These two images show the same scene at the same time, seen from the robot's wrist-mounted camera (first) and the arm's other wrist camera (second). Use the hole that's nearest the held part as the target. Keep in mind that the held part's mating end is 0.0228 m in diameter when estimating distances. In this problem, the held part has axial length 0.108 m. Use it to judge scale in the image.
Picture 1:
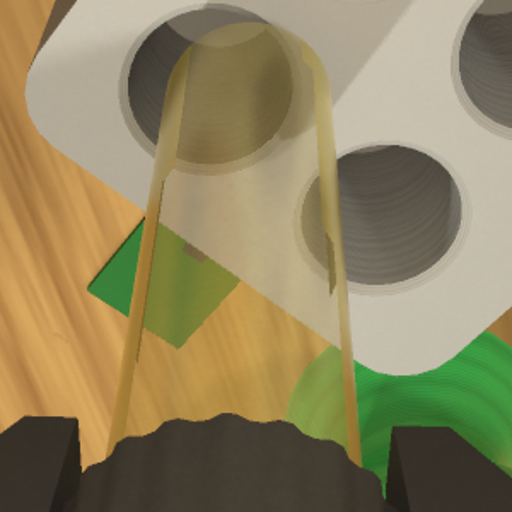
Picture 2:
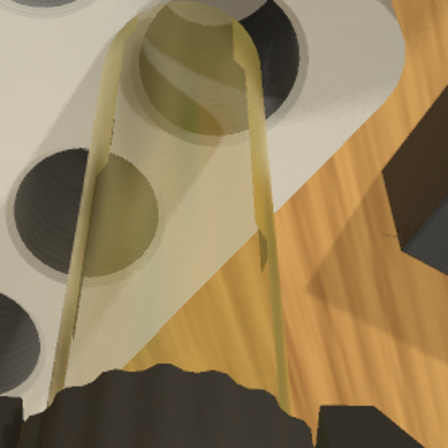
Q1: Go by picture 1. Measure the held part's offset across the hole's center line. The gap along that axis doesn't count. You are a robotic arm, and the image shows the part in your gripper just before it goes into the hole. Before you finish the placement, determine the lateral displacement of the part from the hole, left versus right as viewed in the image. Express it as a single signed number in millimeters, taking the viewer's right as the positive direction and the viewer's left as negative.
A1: +5 mm
